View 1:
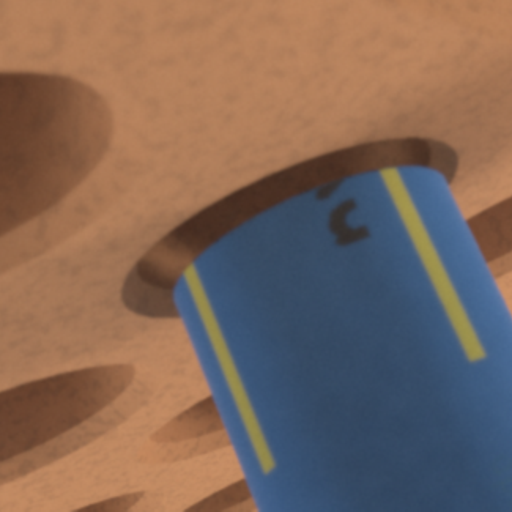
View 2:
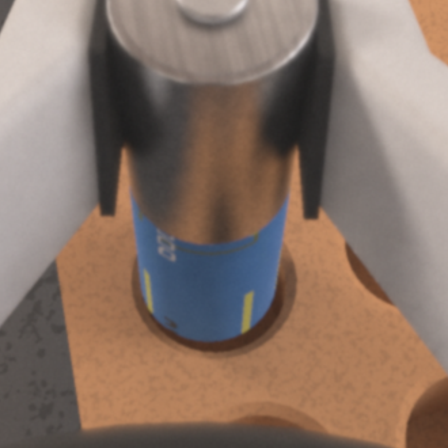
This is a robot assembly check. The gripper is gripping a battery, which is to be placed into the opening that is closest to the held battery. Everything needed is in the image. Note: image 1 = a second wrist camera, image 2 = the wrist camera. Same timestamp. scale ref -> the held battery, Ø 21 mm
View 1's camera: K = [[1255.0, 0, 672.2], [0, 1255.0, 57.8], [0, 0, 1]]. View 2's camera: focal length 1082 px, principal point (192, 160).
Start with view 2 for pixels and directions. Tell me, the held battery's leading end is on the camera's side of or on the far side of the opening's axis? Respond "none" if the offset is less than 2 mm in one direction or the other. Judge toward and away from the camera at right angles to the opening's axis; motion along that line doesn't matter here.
none
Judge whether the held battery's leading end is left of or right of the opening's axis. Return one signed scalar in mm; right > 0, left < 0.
-0.9
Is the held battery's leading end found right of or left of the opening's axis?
left
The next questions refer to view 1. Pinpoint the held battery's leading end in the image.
(314, 237)
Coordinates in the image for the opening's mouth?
(299, 231)
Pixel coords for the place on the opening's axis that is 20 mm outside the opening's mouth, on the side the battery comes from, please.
(408, 477)
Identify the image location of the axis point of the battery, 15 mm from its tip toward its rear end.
(396, 420)
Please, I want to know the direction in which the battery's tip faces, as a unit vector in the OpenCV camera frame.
[-0.48, -0.82, 0.32]
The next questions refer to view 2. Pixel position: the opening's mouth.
(214, 279)
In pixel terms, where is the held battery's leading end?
(208, 278)
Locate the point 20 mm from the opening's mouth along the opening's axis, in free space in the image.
(215, 222)
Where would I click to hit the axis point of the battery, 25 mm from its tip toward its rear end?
(209, 204)
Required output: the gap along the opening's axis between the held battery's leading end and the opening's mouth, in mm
1.1
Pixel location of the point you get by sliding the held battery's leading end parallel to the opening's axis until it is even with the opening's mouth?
(208, 281)
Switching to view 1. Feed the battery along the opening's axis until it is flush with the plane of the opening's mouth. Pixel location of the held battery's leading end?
(308, 224)
